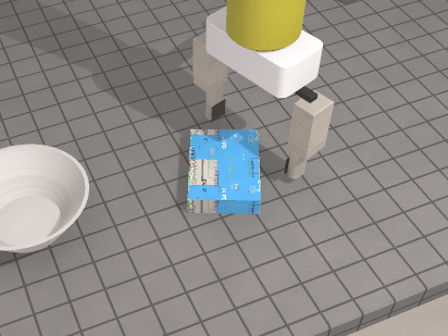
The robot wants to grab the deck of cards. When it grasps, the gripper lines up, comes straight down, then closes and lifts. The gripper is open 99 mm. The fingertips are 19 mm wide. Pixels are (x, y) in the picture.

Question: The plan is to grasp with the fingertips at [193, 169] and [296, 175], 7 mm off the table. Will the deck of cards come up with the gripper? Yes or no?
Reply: No
